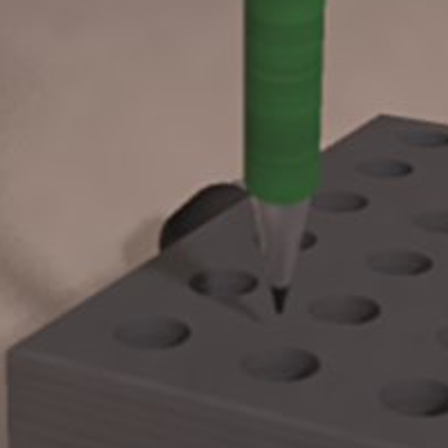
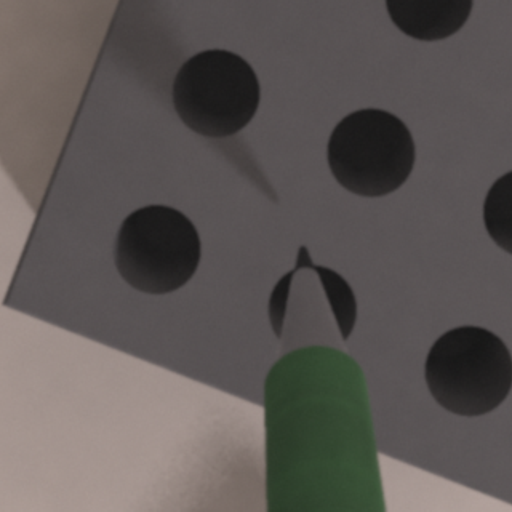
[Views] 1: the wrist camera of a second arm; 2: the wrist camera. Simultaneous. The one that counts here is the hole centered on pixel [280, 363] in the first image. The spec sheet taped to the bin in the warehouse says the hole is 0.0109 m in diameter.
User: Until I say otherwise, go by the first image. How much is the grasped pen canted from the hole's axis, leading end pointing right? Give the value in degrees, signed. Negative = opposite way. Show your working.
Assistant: Leading end at [279, 311]
30 mm back along its center line: [282, 142]
If it were straight, that would be at [283, 106]
The difference has a component of 0.2 px left
At about 7.51 px/mm, that's 0.2 / 7.51 = 0.0 mm
Its back end leans asin(0.0 / 30) = 0° that way
Answer: 0
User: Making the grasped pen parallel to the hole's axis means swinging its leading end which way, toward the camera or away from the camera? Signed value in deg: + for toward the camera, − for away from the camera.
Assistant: +20
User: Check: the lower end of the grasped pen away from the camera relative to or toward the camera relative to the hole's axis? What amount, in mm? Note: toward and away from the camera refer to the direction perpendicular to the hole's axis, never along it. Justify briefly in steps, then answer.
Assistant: The first image: leading end at [279, 311], hole at [280, 363]
The second image: leading end at [302, 249], hole at [312, 309]
Let g be the gap along the axis, d the offset away from the first image's camera, and s the offset to the right in the first image
s ≈ -0.3 mm
In the first image it looks 7.1 mm out along the axis: 0.9 g + 0.44 d = 7.1
In the second image it looks -6.9 mm out along the axis: 0.29 g - 0.96 d - 0.02 s = -6.9
Solving: g = 3.8 mm, d = 8.3 mm
Answer: Away, 8.3 mm
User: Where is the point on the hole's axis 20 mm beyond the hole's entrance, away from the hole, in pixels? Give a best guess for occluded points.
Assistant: [283, 225]
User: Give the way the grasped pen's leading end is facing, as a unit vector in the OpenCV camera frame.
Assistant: [-0.03, 0.84, 0.54]
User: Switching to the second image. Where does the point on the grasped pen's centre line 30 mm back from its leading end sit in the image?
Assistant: [319, 438]
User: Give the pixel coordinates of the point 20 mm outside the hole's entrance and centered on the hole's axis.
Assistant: [317, 370]
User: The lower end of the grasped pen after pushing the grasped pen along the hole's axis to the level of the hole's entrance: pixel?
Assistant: [302, 241]
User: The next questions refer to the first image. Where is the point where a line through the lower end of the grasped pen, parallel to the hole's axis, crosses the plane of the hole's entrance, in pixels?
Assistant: [278, 337]
